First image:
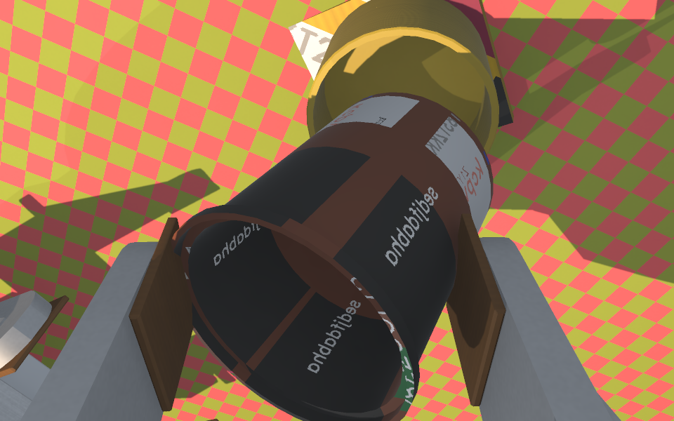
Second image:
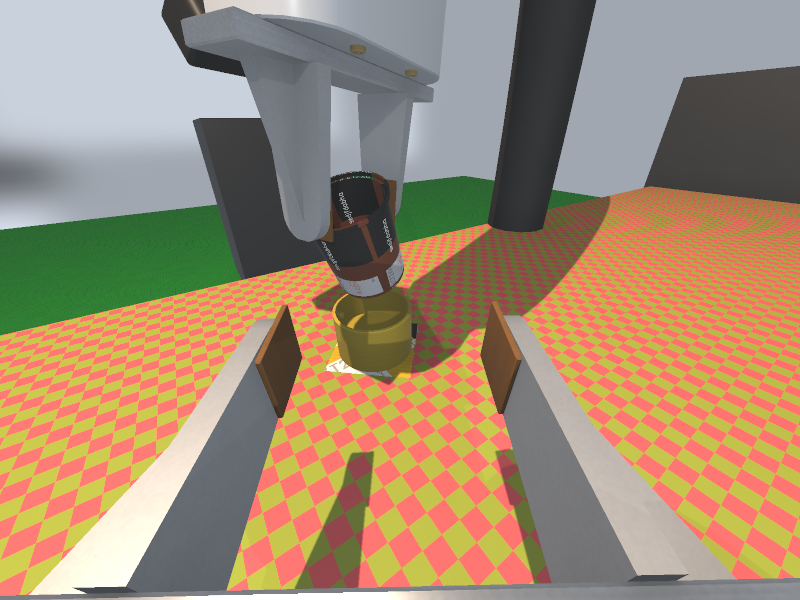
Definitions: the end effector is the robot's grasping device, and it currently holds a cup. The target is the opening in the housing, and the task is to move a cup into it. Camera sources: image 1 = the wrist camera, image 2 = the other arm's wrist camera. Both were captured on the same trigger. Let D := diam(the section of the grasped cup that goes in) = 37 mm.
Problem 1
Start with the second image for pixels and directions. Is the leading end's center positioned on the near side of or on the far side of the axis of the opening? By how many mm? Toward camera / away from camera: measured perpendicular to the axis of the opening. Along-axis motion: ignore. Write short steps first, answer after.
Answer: The second image: leading end at (371, 272), opening at (372, 307)
The first image: leading end at (405, 175), opening at (400, 123)
Let g be the gap along the axis, d the offset away from the second image's camera, and s the offset to the right in the second image
s ≈ 1.4 mm
In the second image it looks 19.6 mm out along the axis: 0.82 g + 0.57 d = 19.6
In the first image it looks 10.6 mm out along the axis: 0.46 g - 0.55 d + 0.7 s = 10.6
Solving: g = 22.8 mm, d = 1.6 mm
=> far side, 1.6 mm
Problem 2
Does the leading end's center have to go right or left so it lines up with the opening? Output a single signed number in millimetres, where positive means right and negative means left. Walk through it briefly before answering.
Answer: Leading end at (371, 272), opening at (372, 307)
Gap along the axis ≈ 22.9 mm
Pushed straight in, it lands at (374, 305)
Its miss has a component of 2.3 px right
Scale that way ≈ 1.68 px/mm
Offset = 2.3 / 1.68 = 1.4 mm
=> -1.4
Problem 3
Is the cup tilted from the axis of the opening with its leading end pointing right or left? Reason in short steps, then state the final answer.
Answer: Leading end at (371, 272)
30 mm back along its center line: (354, 230)
If it were straight, that would be at (367, 219)
The difference has a component of 13.2 px left
At about 2.03 px/mm, that's 13.2 / 2.03 = 6.5 mm
Its rear end leans asin(6.5 / 30) = 13° that way, so its leading end points right
=> right
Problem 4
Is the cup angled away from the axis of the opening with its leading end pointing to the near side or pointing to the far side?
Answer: far side
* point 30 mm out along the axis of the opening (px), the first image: (395, 192)
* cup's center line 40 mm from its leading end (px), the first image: (308, 297)
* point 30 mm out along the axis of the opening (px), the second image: (368, 262)
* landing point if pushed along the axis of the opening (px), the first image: (408, 125)
